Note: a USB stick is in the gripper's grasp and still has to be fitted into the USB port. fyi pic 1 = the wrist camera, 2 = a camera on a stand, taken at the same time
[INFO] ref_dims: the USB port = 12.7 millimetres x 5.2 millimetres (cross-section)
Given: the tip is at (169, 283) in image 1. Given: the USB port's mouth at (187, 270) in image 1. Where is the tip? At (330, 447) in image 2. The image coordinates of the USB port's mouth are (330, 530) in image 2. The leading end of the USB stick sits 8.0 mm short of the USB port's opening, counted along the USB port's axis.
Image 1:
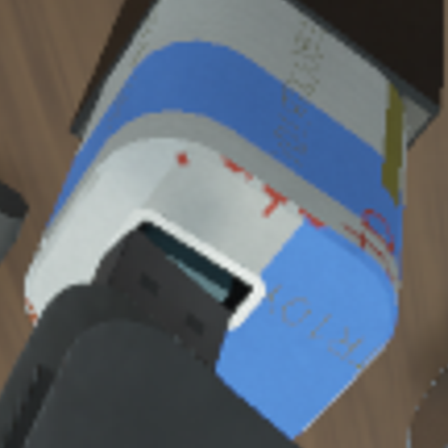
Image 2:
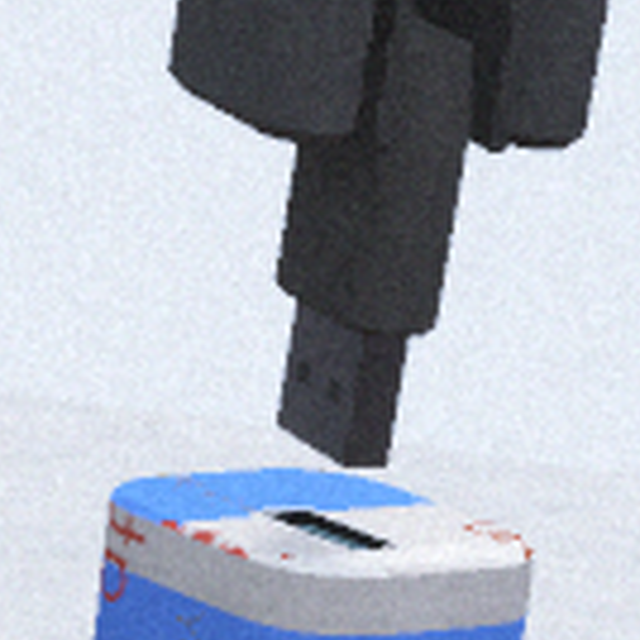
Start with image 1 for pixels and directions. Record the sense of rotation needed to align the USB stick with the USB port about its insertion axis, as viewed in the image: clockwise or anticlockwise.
anticlockwise
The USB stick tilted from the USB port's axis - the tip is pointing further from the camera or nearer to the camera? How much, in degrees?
1.2° further
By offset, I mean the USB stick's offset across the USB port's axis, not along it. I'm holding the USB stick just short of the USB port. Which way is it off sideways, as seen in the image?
Left.
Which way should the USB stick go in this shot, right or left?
It should go right.
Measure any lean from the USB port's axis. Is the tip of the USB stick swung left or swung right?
It's swung right.
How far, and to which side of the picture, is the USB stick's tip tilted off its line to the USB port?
3.7° to the right
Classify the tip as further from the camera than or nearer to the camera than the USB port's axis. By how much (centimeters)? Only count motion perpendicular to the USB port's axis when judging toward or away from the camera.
0.37 cm nearer
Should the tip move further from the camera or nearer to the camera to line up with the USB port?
further
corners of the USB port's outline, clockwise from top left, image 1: (143, 215), (256, 287), (228, 321), (116, 253)
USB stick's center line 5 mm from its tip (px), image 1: (157, 314)
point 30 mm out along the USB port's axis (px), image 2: (372, 179)
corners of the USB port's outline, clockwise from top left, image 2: (260, 514), (307, 510), (400, 547), (353, 550)
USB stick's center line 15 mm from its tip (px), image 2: (359, 273)
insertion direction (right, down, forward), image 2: [-0.10, 0.92, 0.38]
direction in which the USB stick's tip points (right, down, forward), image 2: [-0.14, 0.89, 0.43]
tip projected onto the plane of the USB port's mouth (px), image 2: (319, 539)
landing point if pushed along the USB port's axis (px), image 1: (182, 235)
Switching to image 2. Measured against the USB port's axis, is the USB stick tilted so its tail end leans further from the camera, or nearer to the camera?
nearer
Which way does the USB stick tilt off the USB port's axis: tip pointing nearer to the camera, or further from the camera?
further
